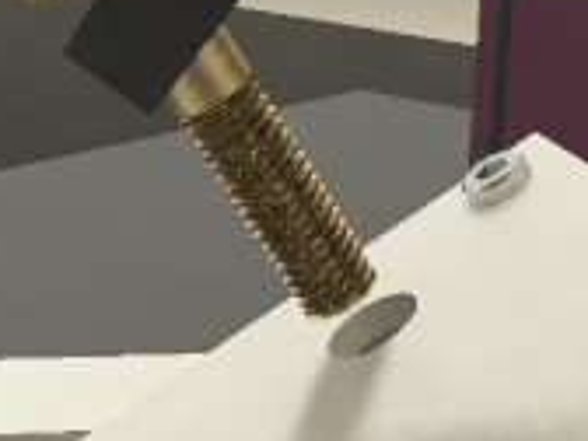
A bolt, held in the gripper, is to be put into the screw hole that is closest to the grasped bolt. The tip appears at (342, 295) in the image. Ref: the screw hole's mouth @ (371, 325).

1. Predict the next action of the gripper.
Shift the bolt 0.6 mm right. Then guide it straight in.
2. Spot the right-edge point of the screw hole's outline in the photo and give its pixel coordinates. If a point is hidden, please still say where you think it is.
(415, 297)
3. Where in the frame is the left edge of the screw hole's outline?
(328, 353)
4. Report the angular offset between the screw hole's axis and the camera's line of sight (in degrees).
66
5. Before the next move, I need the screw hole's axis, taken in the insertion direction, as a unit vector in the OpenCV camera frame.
[0.50, 0.81, 0.31]
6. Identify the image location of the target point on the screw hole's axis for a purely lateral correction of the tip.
(350, 291)
